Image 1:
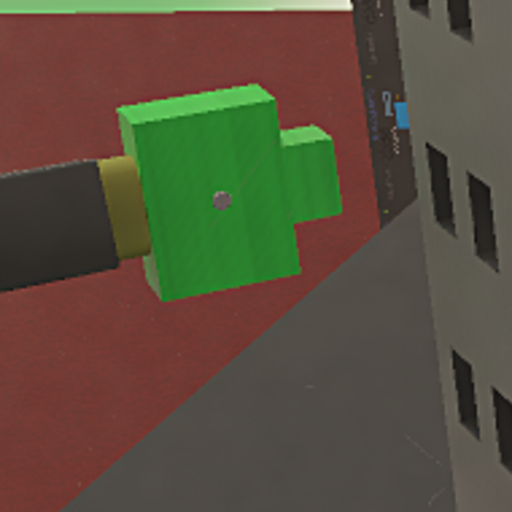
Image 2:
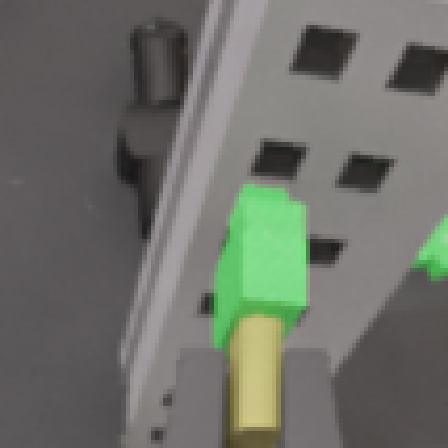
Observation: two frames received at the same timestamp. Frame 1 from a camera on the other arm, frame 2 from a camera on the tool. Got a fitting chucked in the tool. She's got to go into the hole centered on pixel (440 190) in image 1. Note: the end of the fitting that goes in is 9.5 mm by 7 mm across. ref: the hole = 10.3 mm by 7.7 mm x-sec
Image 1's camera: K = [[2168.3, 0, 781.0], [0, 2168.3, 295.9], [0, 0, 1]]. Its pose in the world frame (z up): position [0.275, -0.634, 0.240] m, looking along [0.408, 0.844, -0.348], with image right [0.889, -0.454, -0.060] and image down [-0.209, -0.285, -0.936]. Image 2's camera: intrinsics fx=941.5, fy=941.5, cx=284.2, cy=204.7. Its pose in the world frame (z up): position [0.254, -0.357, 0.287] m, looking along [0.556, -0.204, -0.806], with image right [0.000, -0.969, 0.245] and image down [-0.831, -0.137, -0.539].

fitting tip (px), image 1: [329, 169]
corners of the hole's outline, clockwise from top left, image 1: [426, 142], [446, 157], [456, 238], [435, 221]
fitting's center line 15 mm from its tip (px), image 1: [206, 192]
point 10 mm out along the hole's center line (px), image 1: [361, 205]
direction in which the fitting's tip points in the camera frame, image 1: [0.89, -0.21, 0.41]
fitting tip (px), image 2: [258, 204]
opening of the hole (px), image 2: [278, 161]
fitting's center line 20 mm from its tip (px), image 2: [256, 318]
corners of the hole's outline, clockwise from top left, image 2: [263, 139], [308, 146], [293, 181], [250, 174]
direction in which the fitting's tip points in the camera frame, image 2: [0.00, -0.83, 0.56]
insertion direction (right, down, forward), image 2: [0.00, -0.83, 0.56]
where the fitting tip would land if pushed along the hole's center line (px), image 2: [260, 143]
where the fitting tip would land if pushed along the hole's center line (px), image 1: [426, 150]

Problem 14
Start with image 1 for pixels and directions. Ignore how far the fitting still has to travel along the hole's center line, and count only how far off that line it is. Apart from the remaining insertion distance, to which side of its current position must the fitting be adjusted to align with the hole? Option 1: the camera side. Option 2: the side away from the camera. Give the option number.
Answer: 1

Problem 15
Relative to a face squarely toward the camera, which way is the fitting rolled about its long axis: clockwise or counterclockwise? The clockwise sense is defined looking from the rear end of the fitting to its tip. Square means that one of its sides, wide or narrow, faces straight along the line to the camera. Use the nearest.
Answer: clockwise

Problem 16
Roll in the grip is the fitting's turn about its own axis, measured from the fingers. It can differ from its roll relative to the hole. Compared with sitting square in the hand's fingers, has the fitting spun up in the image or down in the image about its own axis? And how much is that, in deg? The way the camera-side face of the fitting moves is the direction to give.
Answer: 14° down
